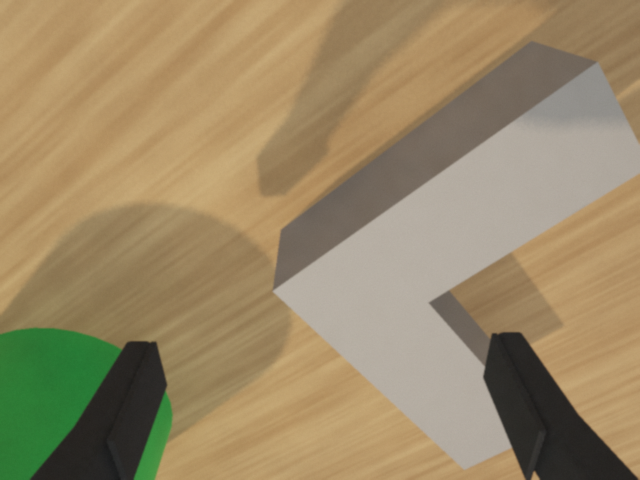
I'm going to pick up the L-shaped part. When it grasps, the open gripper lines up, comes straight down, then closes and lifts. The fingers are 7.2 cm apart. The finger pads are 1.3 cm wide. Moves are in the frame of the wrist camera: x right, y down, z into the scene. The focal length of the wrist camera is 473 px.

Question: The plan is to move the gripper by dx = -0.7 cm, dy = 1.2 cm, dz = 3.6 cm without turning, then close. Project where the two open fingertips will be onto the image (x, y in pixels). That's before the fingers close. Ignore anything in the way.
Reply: (180, 373) and (421, 367)

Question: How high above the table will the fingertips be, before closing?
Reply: 2.5 cm

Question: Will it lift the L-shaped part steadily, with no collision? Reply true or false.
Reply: false

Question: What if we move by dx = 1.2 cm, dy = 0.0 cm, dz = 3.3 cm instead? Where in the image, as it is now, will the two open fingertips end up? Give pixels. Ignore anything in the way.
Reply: (240, 334) and (488, 328)

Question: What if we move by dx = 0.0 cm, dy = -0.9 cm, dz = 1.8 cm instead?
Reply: (185, 309) and (462, 302)

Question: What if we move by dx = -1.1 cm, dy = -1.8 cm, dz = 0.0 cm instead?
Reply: (111, 283) and (435, 275)

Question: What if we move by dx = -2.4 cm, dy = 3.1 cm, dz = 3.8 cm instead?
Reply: (124, 432) and (363, 426)

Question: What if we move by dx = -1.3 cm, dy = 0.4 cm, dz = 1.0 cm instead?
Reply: (121, 368) and (416, 361)

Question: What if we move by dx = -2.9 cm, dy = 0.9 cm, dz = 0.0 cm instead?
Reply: (32, 405) and (356, 397)
